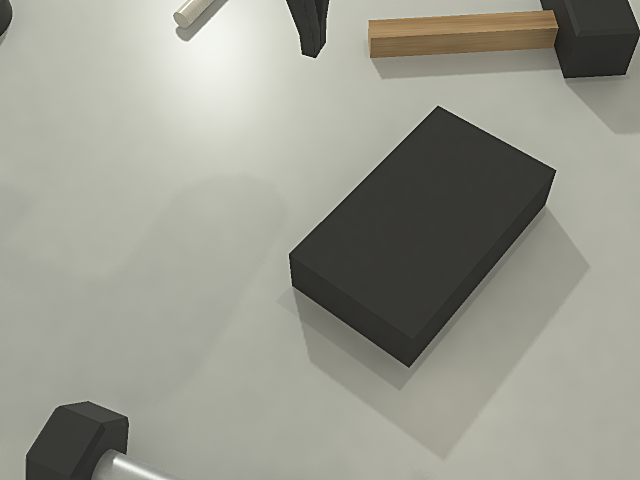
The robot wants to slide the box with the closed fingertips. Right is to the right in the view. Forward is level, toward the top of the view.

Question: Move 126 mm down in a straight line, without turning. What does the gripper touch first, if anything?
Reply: Nothing
